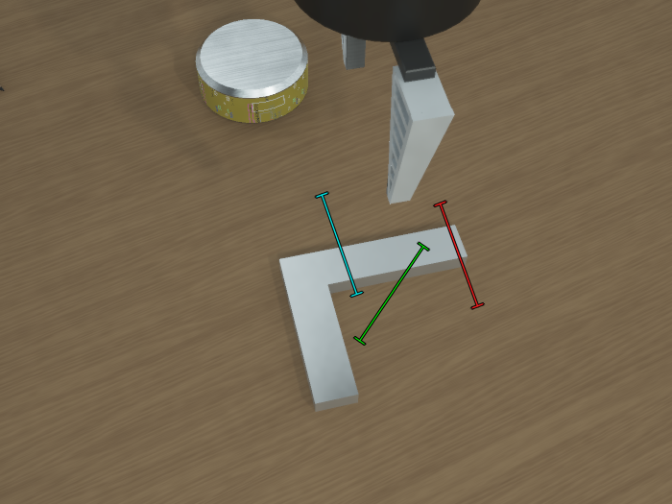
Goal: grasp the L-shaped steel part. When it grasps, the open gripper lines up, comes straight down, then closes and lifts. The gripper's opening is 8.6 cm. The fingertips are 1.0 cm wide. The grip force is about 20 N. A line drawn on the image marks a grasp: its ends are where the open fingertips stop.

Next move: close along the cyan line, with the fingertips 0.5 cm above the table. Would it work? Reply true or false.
true
